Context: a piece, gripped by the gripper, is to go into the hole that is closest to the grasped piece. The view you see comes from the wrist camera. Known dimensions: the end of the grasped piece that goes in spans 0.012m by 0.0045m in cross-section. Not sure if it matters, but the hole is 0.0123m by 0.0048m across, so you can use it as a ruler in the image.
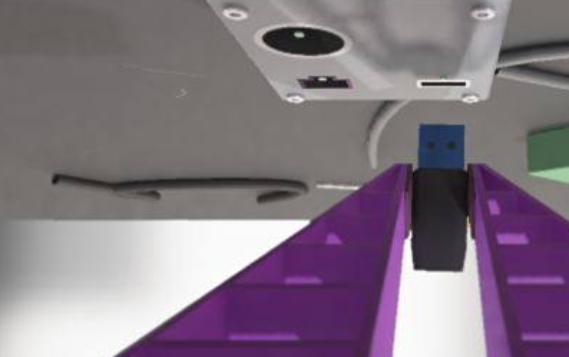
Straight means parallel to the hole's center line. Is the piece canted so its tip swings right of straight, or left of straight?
Right
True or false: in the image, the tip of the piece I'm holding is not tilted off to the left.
True
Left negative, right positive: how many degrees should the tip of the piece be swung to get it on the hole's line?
-2°
